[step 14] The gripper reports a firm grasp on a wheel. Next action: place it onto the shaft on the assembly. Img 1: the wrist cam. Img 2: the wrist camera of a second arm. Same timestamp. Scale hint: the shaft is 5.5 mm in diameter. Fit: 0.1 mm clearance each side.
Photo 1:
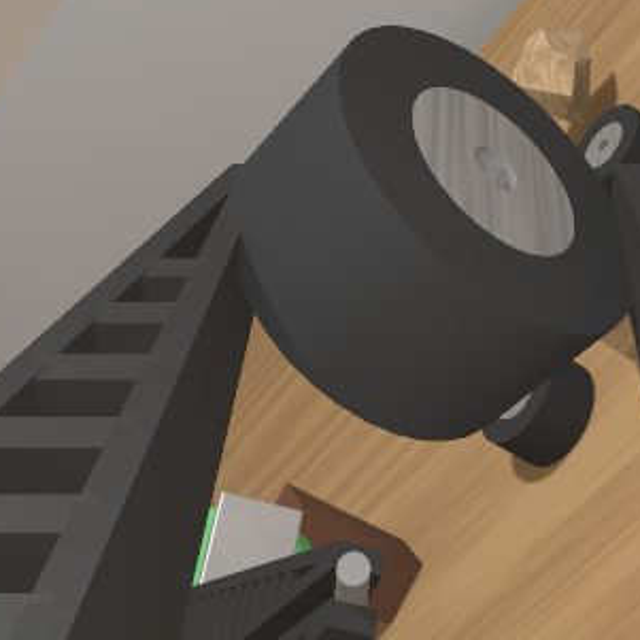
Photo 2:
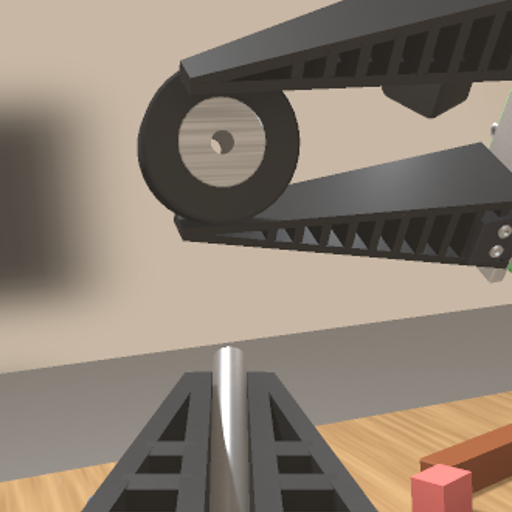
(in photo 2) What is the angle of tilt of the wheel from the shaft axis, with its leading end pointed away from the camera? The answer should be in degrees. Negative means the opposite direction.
-33
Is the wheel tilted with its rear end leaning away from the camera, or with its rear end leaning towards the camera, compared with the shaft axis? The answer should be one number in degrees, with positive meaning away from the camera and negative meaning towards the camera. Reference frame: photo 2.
33
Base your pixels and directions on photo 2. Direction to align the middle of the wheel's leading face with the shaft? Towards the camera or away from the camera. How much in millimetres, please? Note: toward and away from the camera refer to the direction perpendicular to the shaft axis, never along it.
away, 0.2 mm
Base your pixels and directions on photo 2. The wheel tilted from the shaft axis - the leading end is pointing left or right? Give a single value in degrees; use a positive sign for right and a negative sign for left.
9
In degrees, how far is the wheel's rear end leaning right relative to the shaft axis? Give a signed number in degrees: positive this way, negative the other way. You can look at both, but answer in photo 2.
-9
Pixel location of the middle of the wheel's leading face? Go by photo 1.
(376, 281)
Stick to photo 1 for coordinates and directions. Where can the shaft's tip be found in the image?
(353, 568)
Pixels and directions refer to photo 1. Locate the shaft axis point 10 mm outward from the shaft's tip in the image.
(355, 543)
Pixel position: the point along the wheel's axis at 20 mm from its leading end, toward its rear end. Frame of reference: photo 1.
(490, 172)
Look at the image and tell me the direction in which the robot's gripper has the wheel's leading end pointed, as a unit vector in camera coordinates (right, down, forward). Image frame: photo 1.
[-0.63, 0.64, 0.45]
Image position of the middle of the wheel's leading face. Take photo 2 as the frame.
(222, 142)
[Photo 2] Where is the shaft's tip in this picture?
(229, 359)
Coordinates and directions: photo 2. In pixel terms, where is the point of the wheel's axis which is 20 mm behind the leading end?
(210, 149)
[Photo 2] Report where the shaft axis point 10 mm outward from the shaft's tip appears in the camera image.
(229, 320)
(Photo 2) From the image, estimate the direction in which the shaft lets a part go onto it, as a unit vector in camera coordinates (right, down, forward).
[0.00, 0.64, -0.76]
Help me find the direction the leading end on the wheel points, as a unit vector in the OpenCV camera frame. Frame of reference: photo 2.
[0.17, 0.12, -0.98]
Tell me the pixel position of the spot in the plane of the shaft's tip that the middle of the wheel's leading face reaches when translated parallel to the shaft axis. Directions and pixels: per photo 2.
(219, 358)
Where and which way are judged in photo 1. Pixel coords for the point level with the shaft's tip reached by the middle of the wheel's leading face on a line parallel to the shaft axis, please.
(353, 557)
